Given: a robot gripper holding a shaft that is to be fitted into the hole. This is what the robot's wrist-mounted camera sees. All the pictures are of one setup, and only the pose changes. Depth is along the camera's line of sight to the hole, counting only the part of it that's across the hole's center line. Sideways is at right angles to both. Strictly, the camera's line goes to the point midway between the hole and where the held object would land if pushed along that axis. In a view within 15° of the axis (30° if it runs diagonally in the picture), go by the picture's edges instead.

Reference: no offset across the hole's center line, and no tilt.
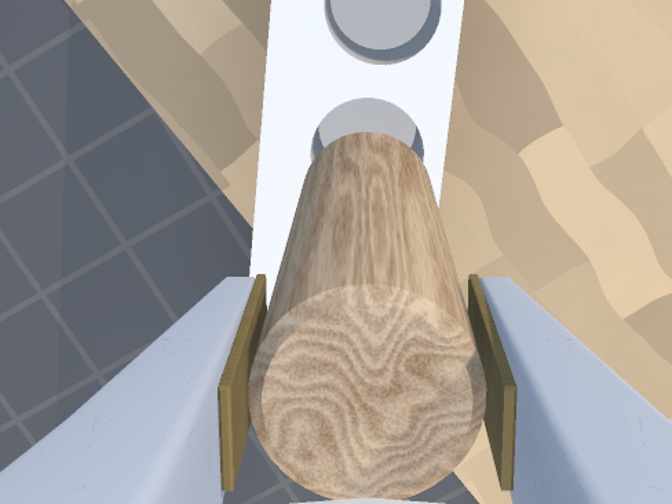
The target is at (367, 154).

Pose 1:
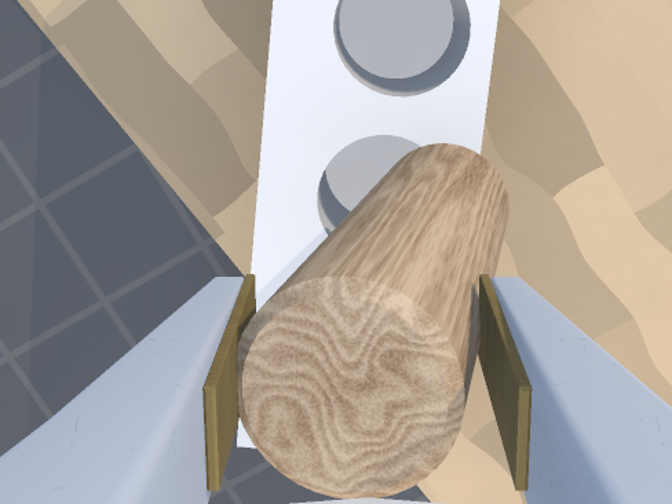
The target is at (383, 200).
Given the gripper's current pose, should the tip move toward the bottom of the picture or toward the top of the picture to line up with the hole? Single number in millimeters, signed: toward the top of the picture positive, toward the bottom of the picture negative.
-0.3

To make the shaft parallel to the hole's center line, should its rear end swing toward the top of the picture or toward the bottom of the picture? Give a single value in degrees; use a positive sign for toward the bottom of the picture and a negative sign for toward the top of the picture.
0

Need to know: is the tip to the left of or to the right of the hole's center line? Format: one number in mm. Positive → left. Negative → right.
-14.8
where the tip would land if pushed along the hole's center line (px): (442, 199)

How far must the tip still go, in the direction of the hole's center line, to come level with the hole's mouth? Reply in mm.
Hard to tell from nearly end-on: probably 1 to 26 mm. A look from the side would settle it.

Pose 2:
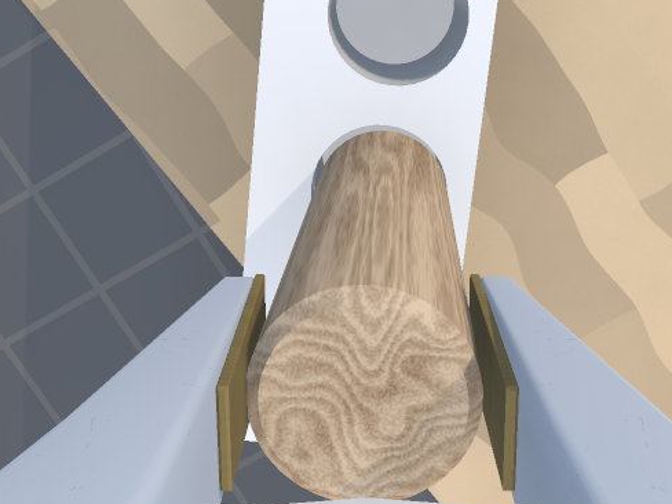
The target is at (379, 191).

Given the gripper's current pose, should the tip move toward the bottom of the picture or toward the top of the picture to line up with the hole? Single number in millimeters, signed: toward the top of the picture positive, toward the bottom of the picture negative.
0.0

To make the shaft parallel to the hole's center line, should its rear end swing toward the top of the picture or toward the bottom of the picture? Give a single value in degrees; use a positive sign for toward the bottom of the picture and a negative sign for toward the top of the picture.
0

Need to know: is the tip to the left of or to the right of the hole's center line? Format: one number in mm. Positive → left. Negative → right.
-0.7
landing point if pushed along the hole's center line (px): (382, 191)

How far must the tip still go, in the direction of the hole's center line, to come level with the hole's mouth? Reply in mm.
Hard to tell from nearly end-on: probably 0 to 19 mm. A look from the side would settle it.

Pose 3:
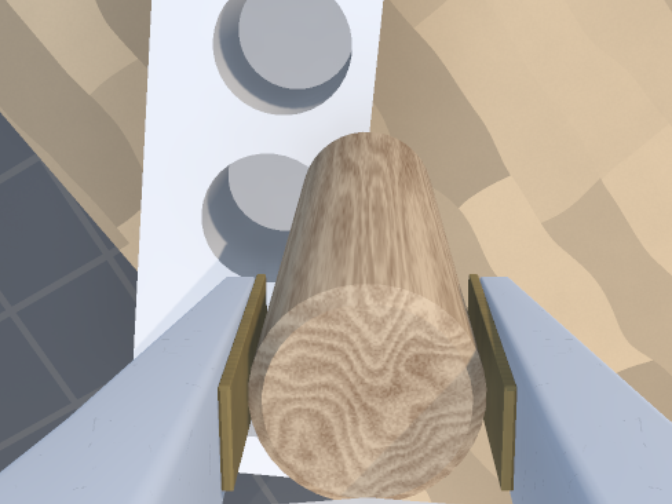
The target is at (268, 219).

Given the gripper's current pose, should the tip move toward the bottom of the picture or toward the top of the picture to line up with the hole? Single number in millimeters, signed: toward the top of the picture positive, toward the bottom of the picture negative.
-7.1

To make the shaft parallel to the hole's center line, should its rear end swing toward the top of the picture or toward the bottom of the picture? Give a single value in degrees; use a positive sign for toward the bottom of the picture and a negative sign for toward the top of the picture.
0

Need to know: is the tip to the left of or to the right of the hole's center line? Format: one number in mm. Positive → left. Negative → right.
-24.7
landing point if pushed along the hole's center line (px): (367, 191)
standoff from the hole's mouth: 2.3 mm

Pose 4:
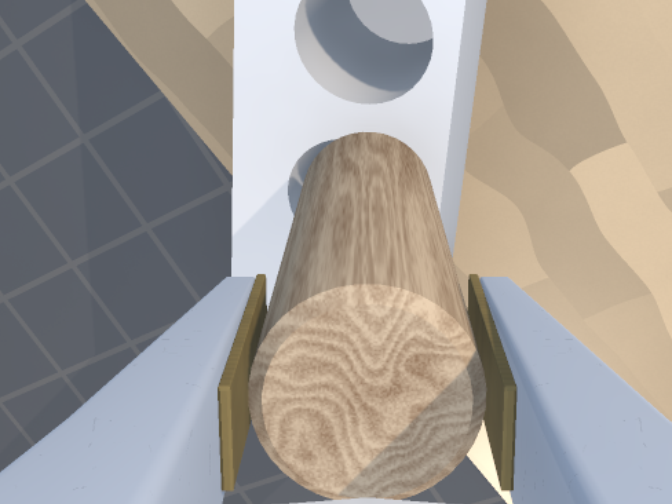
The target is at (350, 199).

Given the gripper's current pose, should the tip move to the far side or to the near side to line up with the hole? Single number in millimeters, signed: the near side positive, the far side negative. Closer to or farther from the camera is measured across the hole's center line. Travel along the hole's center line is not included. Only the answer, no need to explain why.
-6.6

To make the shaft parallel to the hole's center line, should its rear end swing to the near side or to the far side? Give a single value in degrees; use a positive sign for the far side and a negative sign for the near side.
18

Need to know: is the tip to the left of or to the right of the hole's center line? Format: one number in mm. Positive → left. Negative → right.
-2.9
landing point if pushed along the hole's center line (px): (371, 185)
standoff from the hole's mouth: 4.6 mm

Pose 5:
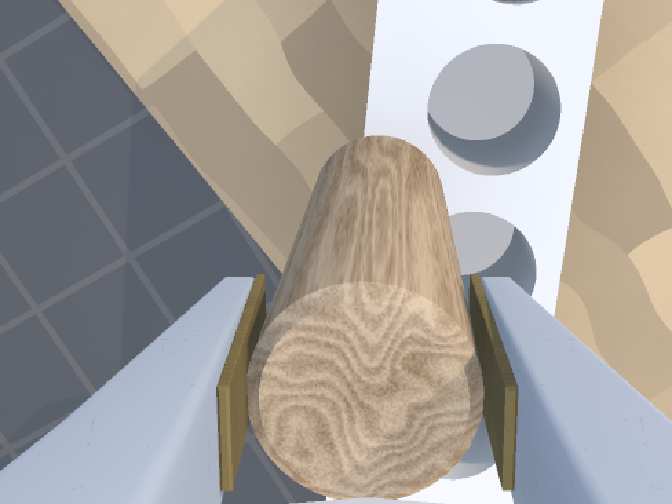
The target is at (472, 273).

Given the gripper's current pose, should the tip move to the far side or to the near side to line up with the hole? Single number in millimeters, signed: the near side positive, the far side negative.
-25.7

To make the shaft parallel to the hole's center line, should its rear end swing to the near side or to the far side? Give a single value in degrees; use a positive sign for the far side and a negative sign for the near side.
1

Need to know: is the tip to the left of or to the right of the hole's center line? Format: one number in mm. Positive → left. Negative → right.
21.2
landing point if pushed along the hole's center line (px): (379, 187)
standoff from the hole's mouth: 9.9 mm

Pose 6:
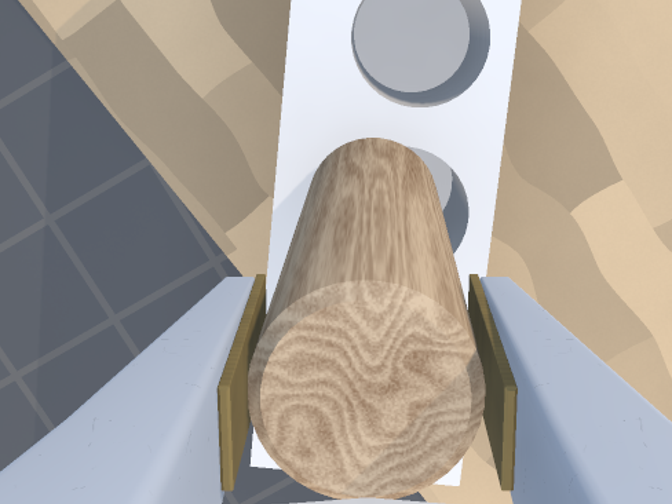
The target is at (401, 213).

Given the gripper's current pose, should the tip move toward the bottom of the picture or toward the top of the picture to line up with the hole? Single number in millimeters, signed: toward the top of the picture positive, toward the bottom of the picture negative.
-3.6

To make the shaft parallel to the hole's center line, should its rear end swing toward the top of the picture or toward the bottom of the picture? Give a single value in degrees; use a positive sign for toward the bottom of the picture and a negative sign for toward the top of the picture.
-2

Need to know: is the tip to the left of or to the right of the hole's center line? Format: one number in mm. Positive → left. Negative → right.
7.0
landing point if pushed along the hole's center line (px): (372, 198)

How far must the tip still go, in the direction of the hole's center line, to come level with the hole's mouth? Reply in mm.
Hard to tell from nearly end-on: probably 0 to 19 mm. A look from the side would settle it.

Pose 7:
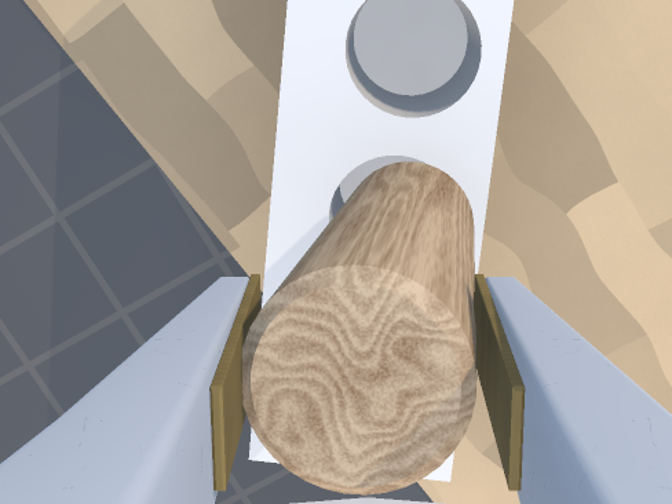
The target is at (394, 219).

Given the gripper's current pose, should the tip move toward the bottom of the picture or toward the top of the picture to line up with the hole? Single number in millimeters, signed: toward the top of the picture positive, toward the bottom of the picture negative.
-0.9

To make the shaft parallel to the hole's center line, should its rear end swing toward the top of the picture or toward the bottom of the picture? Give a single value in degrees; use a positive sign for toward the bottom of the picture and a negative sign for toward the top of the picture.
4

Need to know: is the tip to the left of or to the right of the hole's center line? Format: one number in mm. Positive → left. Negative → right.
-3.8
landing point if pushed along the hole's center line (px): (409, 216)

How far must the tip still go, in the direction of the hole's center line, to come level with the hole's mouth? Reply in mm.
Hard to tell from nearly end-on: probably 1 to 26 mm. A look from the side would settle it.
